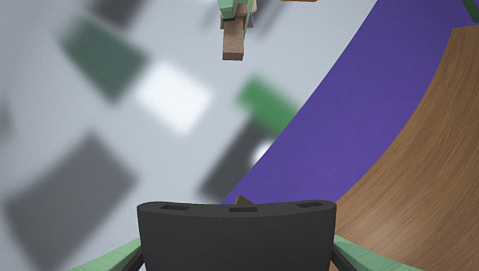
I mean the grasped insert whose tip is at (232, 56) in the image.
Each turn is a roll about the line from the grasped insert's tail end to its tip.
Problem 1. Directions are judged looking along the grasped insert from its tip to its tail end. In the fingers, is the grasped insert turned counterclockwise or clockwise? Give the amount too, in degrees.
clockwise, 15°
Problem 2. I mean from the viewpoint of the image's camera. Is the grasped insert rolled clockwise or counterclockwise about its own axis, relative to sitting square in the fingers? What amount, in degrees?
clockwise, 15°
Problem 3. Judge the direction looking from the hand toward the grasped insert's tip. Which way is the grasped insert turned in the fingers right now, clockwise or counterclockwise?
counterclockwise
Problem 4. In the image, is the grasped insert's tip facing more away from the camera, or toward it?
toward
